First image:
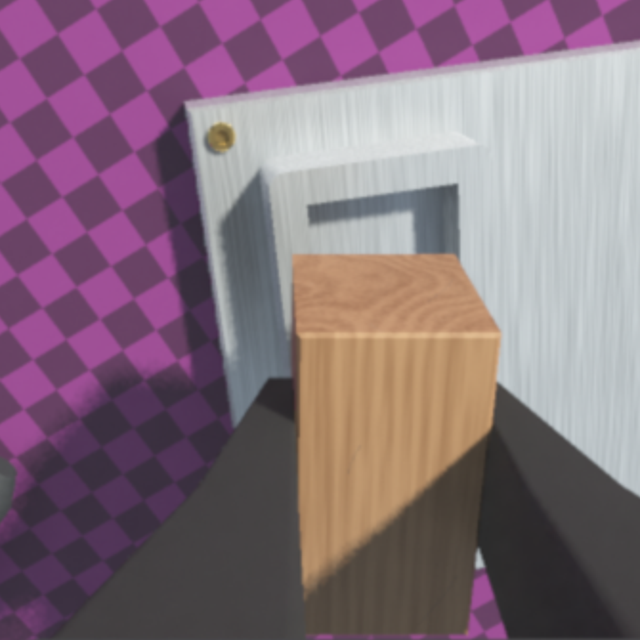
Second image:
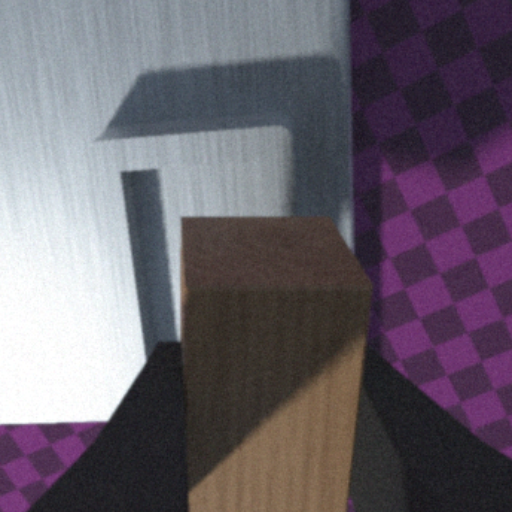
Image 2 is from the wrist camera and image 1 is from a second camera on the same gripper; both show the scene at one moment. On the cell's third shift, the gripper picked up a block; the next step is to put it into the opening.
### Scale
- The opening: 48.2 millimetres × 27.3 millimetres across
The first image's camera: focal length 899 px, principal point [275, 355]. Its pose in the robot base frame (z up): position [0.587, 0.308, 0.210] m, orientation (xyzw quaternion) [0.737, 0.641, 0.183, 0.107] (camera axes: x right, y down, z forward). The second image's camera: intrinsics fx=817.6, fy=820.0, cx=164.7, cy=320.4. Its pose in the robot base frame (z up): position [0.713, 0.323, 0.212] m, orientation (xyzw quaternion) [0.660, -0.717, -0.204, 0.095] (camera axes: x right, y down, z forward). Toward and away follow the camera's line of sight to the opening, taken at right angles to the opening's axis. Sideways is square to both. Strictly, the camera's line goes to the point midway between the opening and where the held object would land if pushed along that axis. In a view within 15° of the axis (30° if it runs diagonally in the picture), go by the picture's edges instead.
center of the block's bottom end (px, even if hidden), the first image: [366, 389]
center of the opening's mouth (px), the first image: [391, 320]
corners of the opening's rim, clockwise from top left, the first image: [306, 204], [458, 183], [465, 422], [330, 444]
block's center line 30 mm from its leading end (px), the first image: [388, 494]
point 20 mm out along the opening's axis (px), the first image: [421, 363]
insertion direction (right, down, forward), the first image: [-0.13, -0.39, 0.91]
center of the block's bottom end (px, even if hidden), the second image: [249, 341]
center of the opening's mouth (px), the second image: [200, 282]
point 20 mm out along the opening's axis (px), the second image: [190, 324]
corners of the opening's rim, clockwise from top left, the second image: [119, 171], [260, 160], [274, 384], [149, 388]
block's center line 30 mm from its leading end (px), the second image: [269, 435]
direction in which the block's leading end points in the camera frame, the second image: [0.00, -0.41, 0.91]
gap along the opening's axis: 2.71 cm
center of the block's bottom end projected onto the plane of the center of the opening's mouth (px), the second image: [254, 282]
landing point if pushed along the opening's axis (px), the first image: [333, 327]

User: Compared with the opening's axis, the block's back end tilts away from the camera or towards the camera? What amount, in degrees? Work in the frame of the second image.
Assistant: towards, 2°

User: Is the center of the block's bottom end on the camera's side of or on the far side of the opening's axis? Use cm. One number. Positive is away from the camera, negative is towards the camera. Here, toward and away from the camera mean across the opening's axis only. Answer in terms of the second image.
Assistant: -0.20

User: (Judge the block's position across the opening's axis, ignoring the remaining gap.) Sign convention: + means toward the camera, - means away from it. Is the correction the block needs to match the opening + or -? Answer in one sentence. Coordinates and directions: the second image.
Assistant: The correction is -.

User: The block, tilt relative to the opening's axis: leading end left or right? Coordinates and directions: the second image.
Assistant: left

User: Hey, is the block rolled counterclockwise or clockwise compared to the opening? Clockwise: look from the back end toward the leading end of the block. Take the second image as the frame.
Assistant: clockwise

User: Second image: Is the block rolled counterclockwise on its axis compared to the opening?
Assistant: no

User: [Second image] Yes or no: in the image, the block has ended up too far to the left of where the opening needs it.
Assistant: No

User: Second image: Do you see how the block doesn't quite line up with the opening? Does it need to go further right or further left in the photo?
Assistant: It needs to go further left.

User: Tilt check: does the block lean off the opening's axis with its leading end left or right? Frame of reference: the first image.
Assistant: right

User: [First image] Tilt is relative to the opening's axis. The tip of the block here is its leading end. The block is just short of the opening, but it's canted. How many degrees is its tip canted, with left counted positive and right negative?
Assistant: -7°
